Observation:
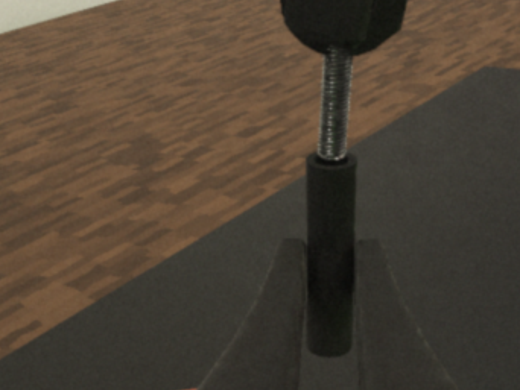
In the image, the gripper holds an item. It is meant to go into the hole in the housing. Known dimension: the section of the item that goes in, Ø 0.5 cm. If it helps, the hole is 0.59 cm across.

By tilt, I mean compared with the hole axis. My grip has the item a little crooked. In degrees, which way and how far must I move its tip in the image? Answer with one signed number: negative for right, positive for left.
-3°
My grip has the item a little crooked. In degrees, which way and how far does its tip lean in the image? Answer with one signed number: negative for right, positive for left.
3°
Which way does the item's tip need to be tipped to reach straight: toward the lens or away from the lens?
Toward the lens, by 9°.
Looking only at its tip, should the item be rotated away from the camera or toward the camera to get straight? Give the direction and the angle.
Toward the camera, 9°
